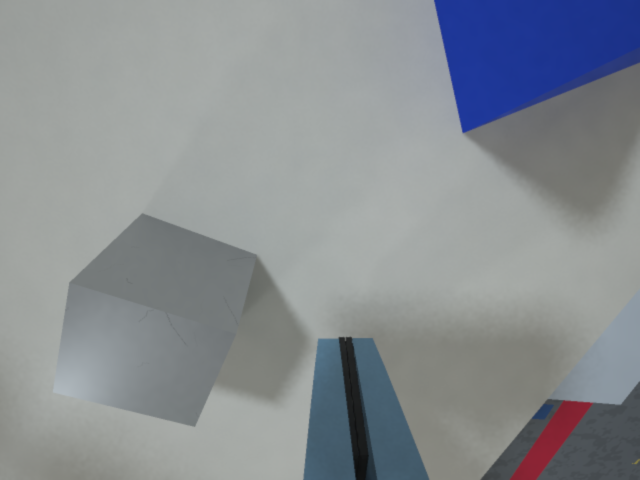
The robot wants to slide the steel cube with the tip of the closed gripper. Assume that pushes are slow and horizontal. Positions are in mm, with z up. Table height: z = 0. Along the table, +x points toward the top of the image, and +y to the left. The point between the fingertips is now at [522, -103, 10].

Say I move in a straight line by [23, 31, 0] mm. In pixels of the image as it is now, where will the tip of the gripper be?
[226, 291]

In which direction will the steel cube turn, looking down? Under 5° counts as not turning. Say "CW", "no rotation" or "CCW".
CCW
